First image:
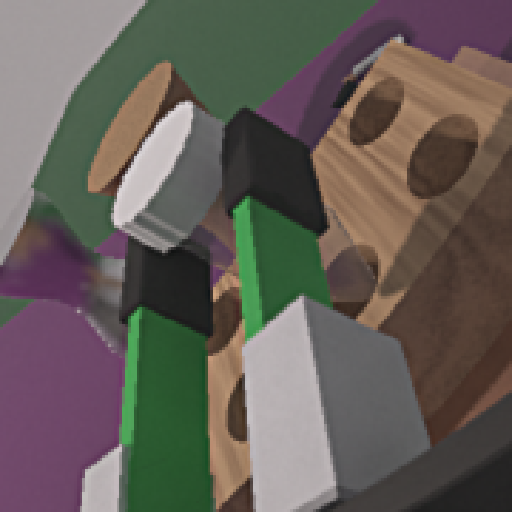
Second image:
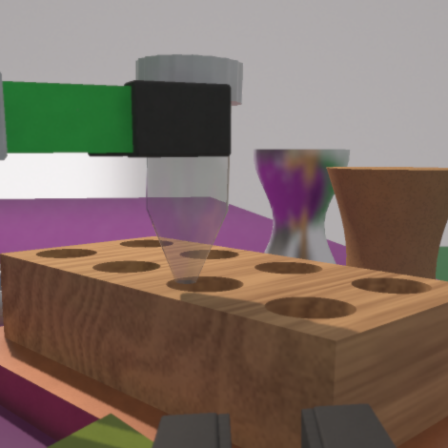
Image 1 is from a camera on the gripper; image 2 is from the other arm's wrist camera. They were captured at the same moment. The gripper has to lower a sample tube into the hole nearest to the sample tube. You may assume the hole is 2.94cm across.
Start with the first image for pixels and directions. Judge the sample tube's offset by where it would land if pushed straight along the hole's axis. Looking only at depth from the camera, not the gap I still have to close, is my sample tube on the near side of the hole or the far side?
It's on the near side.

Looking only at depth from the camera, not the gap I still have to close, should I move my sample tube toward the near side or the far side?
Toward the far side.
